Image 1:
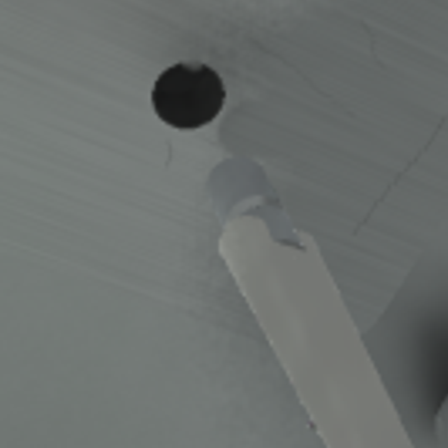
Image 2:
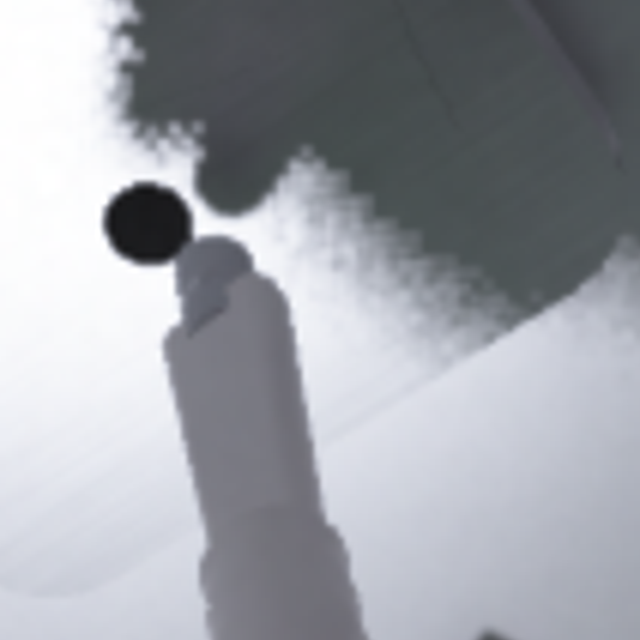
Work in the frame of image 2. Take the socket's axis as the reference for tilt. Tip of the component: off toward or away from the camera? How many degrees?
Away, 4°
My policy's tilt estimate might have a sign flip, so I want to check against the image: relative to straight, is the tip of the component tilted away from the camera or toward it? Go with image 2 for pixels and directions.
The tip is tilted away from the camera.
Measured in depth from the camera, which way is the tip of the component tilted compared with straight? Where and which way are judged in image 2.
Away from the camera
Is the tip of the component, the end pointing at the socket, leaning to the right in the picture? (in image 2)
No
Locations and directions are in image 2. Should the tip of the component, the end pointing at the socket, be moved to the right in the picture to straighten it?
Yes
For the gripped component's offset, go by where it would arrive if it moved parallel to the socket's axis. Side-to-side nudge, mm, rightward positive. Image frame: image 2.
-5 mm
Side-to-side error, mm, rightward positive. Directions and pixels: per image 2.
5 mm
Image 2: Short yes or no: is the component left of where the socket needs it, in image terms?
No
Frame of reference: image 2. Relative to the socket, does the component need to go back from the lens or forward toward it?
Back from the lens, 1 mm.
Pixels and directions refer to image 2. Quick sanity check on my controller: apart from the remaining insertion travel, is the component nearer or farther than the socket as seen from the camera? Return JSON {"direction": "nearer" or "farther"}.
{"direction": "nearer"}
